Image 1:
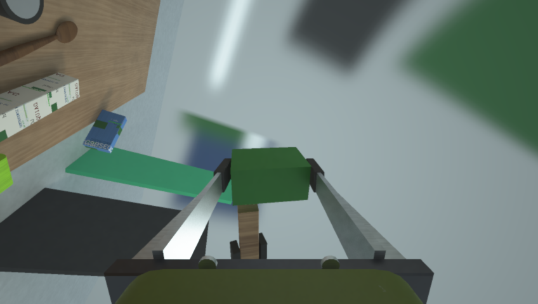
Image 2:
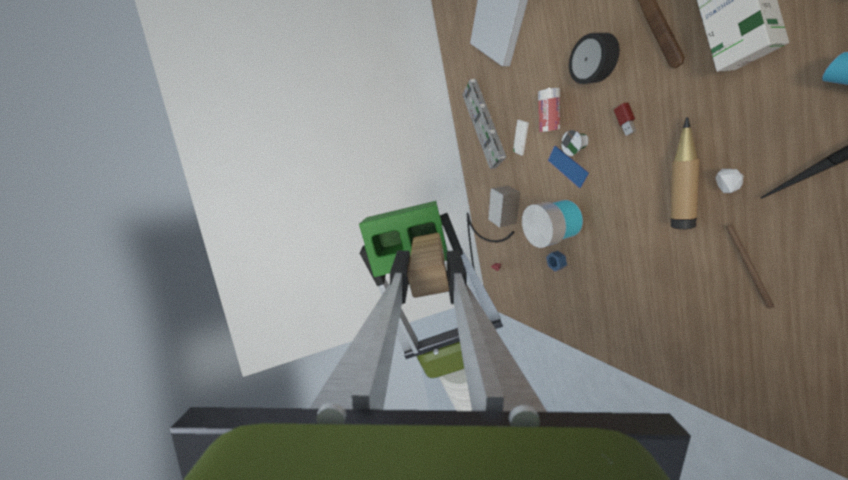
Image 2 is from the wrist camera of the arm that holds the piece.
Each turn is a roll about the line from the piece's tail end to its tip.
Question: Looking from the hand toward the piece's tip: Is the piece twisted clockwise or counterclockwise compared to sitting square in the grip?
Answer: Counterclockwise

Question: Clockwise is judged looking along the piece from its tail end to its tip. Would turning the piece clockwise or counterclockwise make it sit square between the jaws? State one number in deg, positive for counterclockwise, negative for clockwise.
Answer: -12
